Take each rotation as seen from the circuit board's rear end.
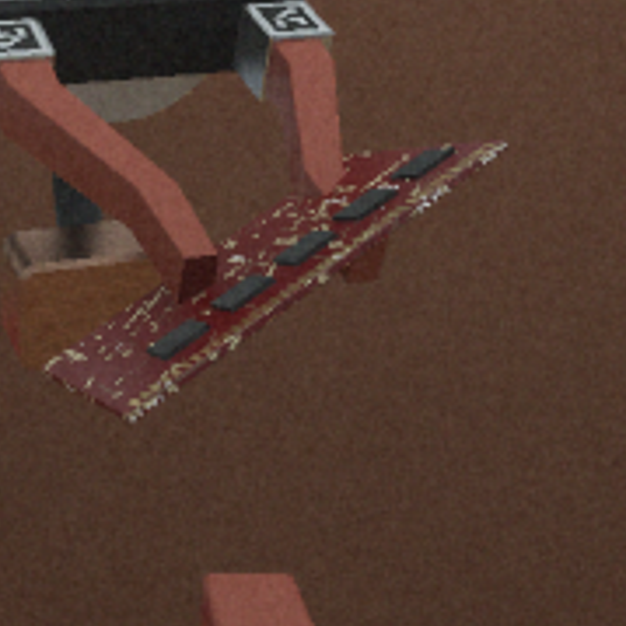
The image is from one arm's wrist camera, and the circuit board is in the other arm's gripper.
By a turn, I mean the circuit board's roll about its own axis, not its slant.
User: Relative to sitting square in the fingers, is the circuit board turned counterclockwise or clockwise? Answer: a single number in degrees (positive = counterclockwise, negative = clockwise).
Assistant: -25

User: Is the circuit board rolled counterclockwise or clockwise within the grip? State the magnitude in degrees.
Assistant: clockwise, 25 degrees
